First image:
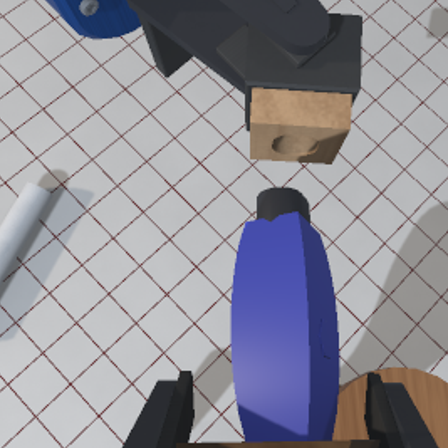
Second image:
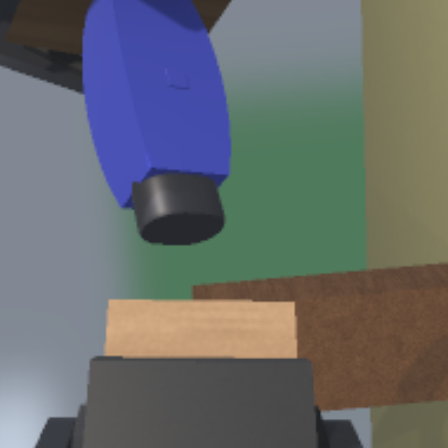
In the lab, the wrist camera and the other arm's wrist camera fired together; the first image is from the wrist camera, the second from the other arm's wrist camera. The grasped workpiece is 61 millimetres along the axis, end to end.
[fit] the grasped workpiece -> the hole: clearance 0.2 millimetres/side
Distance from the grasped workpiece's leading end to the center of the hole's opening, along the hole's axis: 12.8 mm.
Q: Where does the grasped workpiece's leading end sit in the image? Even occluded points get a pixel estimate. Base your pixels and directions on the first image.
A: [283, 199]
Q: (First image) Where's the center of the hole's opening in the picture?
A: [295, 145]
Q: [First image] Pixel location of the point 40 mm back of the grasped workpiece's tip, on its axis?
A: [289, 405]
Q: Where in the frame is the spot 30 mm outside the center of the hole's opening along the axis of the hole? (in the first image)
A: [288, 285]
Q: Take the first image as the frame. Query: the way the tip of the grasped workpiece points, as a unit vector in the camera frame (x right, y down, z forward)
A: [-0.01, -0.92, 0.39]
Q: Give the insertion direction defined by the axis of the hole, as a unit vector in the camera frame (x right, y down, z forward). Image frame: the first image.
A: [0.05, -0.98, 0.19]
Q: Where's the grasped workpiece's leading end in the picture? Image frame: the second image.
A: [183, 229]
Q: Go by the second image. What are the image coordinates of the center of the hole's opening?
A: [200, 323]
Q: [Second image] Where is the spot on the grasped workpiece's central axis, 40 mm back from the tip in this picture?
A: [137, 21]
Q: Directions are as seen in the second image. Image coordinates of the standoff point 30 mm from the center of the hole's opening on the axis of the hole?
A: [202, 133]
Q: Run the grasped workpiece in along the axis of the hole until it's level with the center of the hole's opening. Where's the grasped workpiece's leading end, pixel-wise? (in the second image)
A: [181, 318]
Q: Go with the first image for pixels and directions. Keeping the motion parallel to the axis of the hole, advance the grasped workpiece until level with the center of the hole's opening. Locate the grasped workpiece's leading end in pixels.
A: [286, 140]
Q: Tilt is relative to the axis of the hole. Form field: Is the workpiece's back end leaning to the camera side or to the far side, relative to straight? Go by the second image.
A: The back end leans 4° to the far side.
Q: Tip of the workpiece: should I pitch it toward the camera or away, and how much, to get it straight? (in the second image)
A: Away, 4°
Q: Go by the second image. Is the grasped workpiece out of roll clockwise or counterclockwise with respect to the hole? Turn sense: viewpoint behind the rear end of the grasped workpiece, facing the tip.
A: counterclockwise
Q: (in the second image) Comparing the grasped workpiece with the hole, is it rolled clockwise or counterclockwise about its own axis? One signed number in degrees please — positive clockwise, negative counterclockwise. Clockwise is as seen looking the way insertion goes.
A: -27
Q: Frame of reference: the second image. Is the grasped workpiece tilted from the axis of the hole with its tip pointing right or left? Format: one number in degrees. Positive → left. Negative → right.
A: -12
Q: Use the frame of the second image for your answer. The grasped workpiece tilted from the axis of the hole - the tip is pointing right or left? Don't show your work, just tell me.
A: right
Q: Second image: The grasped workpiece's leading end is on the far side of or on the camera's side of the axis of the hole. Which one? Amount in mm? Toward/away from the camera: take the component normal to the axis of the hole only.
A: camera's side, 2.2 mm
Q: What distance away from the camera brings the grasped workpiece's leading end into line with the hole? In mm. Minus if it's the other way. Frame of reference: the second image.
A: 2.2
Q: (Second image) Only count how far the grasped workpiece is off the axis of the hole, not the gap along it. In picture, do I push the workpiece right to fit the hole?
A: Yes
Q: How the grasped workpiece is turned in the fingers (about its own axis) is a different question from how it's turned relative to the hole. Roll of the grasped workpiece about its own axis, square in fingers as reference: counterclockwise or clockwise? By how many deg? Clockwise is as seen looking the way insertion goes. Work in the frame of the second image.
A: counterclockwise, 24 degrees
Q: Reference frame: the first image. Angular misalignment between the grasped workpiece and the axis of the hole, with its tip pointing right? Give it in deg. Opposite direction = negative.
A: -4
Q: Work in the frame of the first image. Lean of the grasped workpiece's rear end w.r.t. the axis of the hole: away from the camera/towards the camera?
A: towards
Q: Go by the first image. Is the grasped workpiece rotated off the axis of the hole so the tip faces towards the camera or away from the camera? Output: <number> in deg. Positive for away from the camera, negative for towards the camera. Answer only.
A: 12
